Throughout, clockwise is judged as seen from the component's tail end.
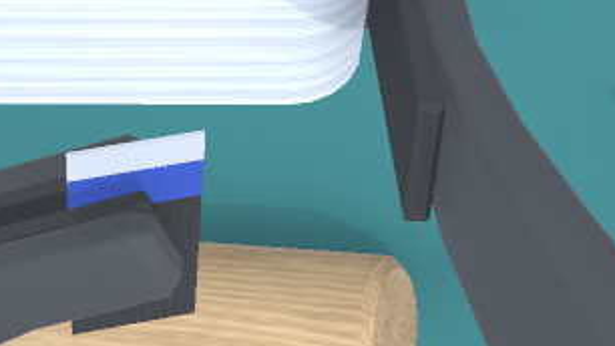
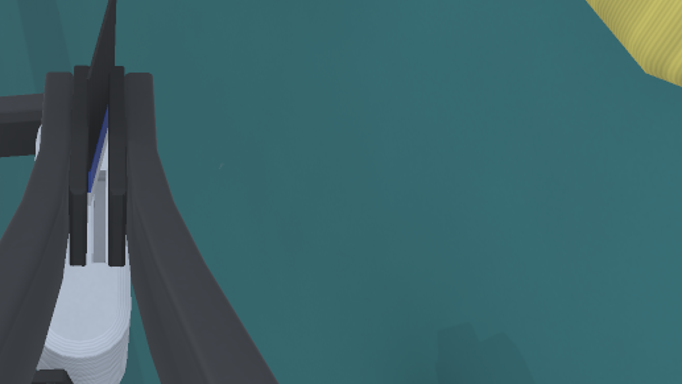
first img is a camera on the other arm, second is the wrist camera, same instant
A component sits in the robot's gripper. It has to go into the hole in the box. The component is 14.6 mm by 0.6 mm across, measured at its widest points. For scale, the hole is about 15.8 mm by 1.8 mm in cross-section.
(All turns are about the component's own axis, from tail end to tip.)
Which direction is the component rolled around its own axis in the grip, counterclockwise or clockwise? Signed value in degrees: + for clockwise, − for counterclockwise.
12.5

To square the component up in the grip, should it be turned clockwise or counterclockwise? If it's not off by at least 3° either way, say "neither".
counterclockwise
